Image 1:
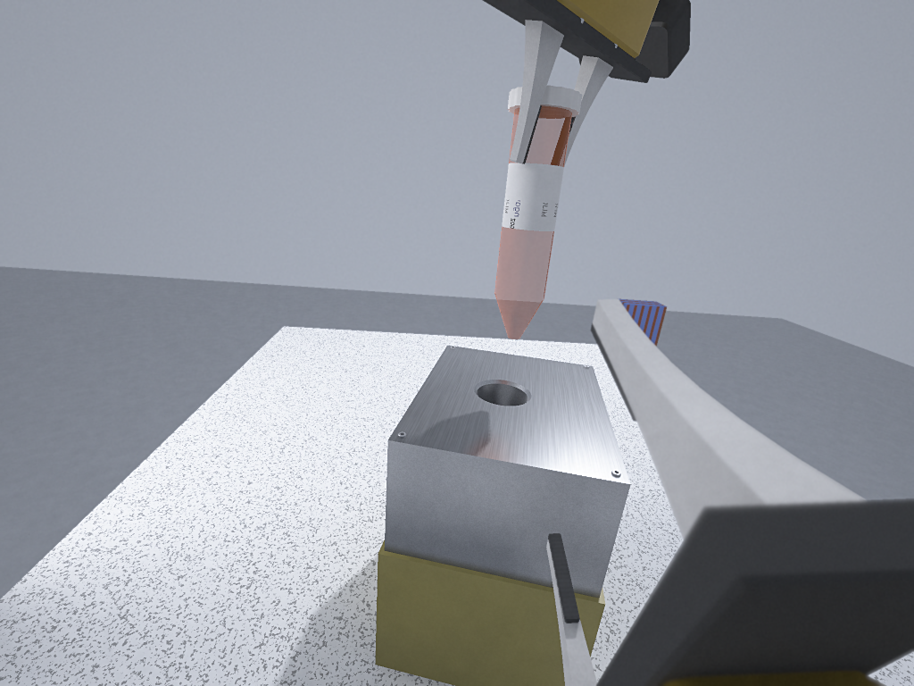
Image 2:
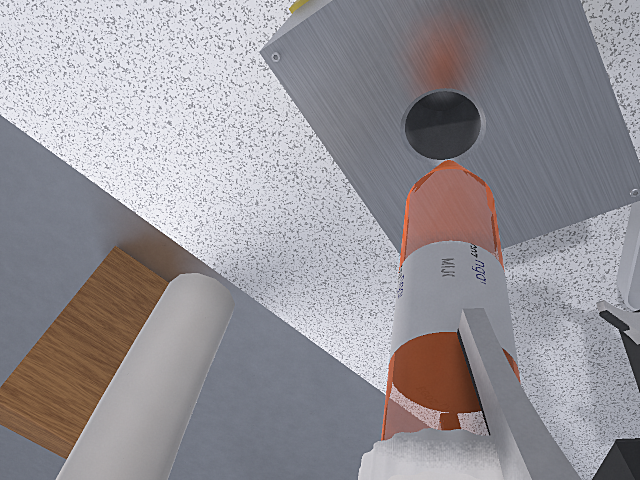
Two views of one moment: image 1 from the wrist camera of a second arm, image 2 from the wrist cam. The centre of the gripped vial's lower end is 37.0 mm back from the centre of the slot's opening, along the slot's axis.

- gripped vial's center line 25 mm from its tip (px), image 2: (449, 205)
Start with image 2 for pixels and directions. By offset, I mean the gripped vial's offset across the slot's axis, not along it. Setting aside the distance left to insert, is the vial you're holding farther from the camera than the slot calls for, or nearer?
Nearer
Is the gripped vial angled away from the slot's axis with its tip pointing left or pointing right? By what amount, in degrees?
1 degree right
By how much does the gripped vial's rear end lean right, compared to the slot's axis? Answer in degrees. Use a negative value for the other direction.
-1
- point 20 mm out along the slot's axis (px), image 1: (506, 362)
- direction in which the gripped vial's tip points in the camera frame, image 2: [0.19, -0.60, 0.77]
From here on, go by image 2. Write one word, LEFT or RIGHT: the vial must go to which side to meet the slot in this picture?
LEFT
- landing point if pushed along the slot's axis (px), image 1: (506, 392)
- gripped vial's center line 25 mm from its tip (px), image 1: (519, 297)
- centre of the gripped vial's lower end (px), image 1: (513, 337)
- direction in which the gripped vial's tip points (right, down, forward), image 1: [-0.08, 0.94, 0.33]
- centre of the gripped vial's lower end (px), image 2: (448, 168)
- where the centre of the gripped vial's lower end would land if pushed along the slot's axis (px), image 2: (447, 126)
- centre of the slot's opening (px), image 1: (502, 391)
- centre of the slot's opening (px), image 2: (442, 129)
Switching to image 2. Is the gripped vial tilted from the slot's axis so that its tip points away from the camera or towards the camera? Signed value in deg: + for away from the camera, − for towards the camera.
0
